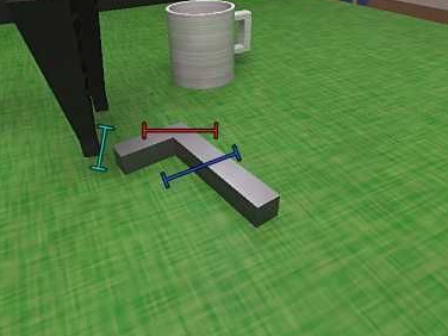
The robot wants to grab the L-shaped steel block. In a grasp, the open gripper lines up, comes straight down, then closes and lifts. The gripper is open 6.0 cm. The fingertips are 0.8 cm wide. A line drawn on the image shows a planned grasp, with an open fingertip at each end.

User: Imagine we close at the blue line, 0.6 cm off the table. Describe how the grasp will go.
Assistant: It's held firmly, and lifts cleanly.
